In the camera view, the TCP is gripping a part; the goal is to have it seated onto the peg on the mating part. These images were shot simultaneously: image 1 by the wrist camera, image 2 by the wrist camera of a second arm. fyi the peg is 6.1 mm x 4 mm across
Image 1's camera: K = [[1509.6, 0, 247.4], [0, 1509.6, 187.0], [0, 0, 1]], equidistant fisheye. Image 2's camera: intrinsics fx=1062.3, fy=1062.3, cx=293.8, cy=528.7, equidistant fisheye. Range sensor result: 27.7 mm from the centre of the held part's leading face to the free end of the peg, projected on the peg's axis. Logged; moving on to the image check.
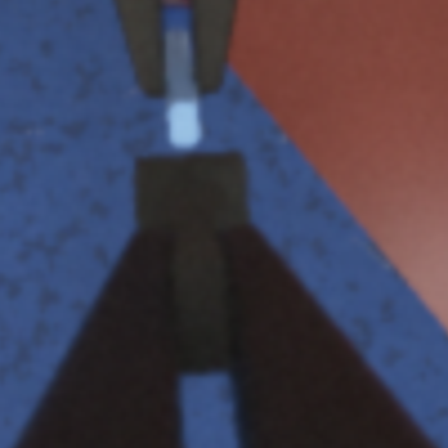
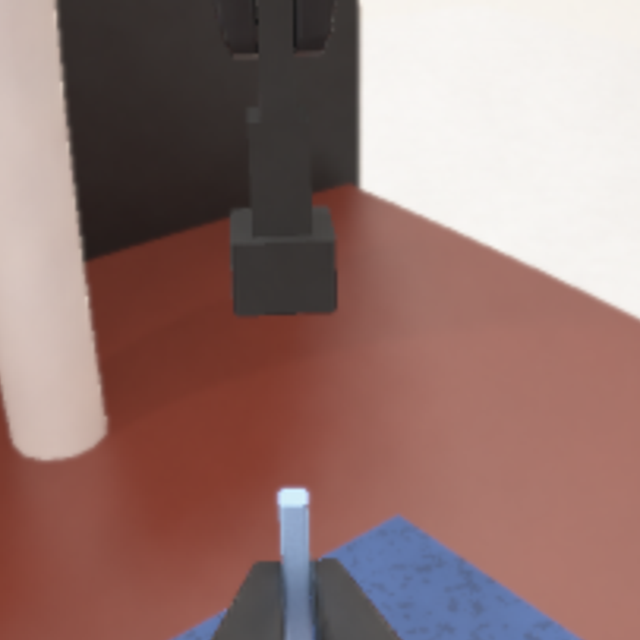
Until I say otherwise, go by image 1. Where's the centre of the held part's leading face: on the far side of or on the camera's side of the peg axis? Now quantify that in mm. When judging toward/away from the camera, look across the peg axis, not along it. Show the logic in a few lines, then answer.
Image 1: leading end at (192, 215), peg at (183, 124)
Image 2: leading end at (283, 293), peg at (293, 497)
Let g be the gap along the axis, d the offset away from image 1's camera, and s the offset to the right in image 1
s ≈ -0.1 mm
In image 1 it looks 11.0 mm out along the axis: 0.27 g + 0.96 d = 11.0
In image 2 it looks 26.9 mm out along the axis: 0.92 g + 0.4 d - 0.02 s = 26.9
Solving: g = 27.6 mm, d = 3.7 mm
Answer: Far side, 3.7 mm
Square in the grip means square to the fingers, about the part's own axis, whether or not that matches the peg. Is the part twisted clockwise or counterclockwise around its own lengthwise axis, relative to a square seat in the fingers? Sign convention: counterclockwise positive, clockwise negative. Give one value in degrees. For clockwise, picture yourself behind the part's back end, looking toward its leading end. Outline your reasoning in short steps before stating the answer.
Across its leading end, its midline runs from (137, 218) to (246, 212)
Square in the fingers, that would run from (137, 218) to (246, 212)
So it's rolled about 0°
Answer: 0
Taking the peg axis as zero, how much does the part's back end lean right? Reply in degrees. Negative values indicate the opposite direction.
0
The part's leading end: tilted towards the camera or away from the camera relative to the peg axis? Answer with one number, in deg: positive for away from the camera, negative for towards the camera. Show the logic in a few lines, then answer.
Leading end at (192, 215)
50 mm back along its center line: (202, 316)
If it were straight, that would be at (210, 397)
The difference has a component of 78.0 px towards the camera
At about 10.25 px/mm, that's 78.0 / 10.25 = 7.6 mm
Its back end leans asin(7.6 / 50) = 9° that way, so its leading end points away from the camera
Answer: 9
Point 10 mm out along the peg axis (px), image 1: (185, 144)
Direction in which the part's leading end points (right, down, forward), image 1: [-0.05, -0.16, 0.99]
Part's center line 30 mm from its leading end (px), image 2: (276, 69)
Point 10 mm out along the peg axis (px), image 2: (290, 429)
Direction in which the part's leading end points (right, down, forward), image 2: [0.03, 0.83, 0.56]
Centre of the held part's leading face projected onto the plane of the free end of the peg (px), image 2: (291, 486)
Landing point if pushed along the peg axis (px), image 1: (185, 150)
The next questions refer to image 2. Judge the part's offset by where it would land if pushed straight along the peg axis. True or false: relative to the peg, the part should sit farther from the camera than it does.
False
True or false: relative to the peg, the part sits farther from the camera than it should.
True
